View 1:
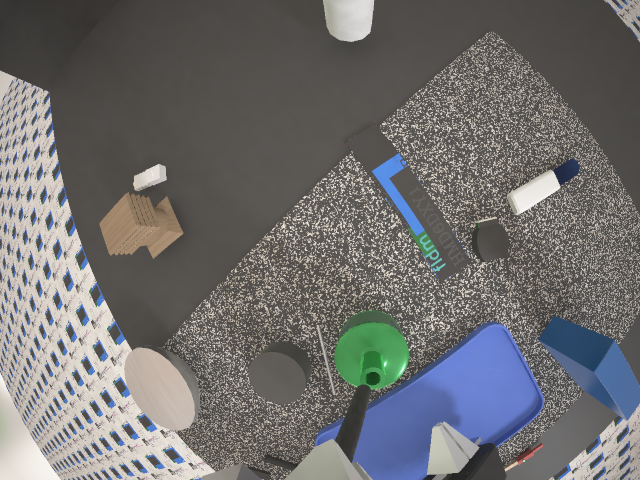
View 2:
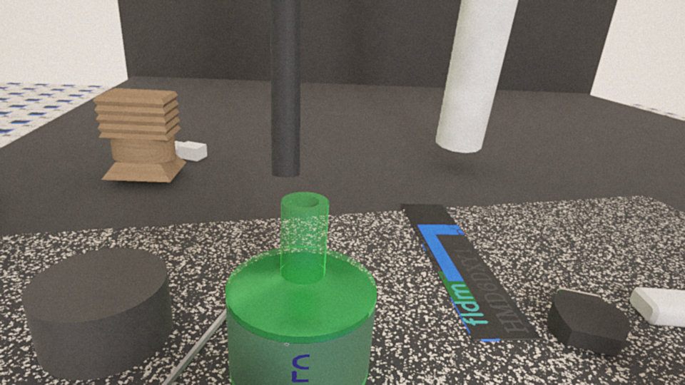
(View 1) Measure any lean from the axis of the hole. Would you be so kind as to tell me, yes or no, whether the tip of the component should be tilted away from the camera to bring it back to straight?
No

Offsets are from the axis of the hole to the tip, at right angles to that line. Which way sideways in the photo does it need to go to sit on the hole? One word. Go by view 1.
right

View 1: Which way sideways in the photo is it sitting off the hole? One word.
left

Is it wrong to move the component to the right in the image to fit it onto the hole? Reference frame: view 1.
No

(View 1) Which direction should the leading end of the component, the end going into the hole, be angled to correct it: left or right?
left

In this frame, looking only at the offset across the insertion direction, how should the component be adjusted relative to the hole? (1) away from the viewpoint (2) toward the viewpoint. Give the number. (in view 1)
2
